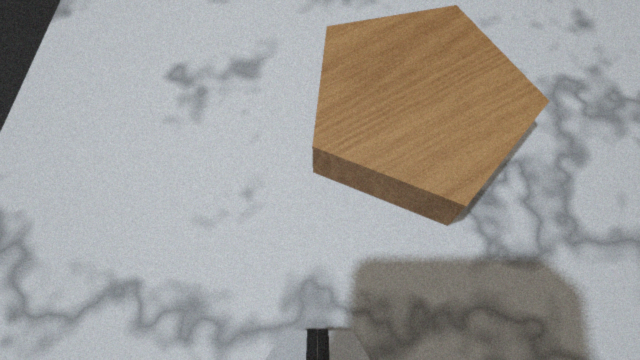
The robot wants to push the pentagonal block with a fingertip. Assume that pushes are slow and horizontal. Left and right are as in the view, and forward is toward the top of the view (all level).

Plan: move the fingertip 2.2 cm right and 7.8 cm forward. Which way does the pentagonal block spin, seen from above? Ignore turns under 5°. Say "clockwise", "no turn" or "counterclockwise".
clockwise

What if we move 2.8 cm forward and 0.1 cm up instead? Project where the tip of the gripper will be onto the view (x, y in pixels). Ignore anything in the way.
[317, 237]

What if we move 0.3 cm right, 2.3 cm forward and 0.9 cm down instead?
[328, 264]
